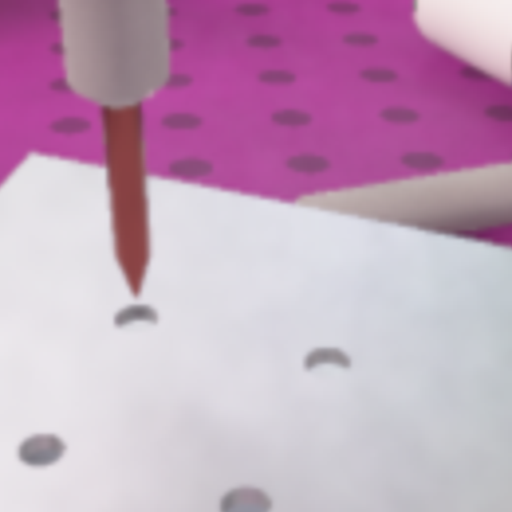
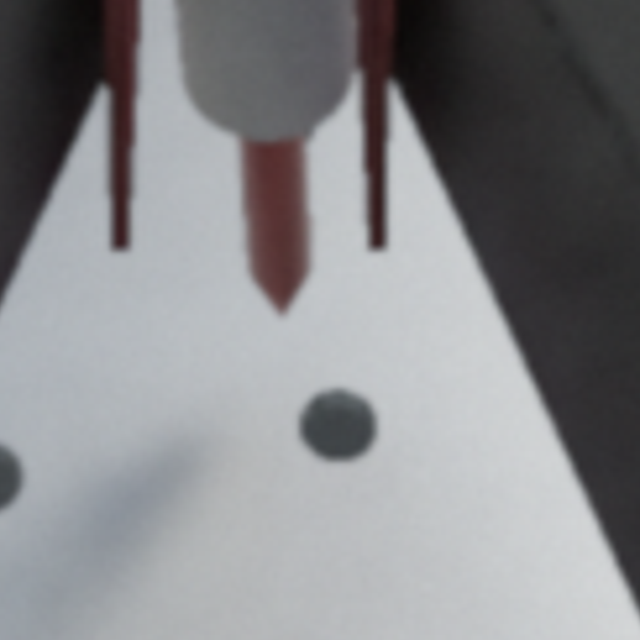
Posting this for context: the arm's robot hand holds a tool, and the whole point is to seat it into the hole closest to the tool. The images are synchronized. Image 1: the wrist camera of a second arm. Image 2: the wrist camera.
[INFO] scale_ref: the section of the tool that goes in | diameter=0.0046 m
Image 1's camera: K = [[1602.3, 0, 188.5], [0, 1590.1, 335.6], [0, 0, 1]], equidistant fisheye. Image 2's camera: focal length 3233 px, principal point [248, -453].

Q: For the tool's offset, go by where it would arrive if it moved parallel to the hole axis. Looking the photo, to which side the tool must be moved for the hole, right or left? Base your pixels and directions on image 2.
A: Right

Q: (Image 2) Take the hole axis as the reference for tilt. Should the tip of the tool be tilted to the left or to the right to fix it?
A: The tip should be tilted to the left.

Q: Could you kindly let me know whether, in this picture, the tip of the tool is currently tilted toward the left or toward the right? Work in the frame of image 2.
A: The tip is tilted toward the right.

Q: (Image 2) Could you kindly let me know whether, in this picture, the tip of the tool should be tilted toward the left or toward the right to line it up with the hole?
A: The tip should be tilted toward the left.

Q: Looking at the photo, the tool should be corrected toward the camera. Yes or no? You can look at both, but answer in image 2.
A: Yes
